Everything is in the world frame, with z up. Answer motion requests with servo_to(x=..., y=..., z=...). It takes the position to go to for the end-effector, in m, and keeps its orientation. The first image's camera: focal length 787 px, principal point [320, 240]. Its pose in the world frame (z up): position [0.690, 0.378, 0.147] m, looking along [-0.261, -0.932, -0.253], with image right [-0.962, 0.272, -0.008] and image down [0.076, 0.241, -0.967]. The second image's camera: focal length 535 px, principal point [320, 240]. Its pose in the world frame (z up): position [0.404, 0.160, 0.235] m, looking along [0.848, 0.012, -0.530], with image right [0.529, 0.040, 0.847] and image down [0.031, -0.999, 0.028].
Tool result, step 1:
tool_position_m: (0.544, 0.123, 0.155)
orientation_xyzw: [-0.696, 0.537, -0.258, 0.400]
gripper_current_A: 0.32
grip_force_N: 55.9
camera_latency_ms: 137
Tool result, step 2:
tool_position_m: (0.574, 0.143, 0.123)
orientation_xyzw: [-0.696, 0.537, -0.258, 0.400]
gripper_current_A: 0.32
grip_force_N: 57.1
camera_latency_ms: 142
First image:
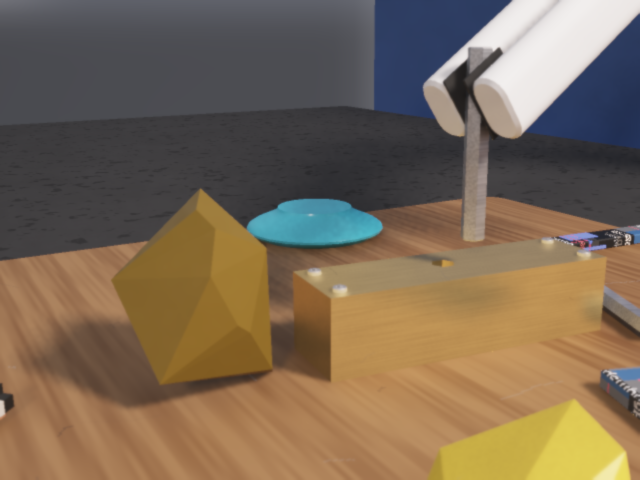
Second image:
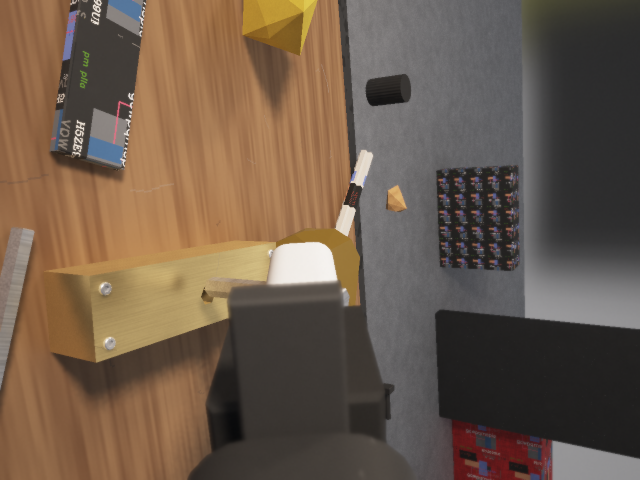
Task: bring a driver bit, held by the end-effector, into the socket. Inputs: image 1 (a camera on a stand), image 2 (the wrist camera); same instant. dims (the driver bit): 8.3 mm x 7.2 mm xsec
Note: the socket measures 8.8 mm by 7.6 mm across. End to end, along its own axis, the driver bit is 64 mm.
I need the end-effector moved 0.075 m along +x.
servo_to(x=0.649, y=0.143, z=0.123)
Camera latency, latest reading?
142 ms
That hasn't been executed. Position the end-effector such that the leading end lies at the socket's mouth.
servo_to(x=0.582, y=0.138, z=0.114)
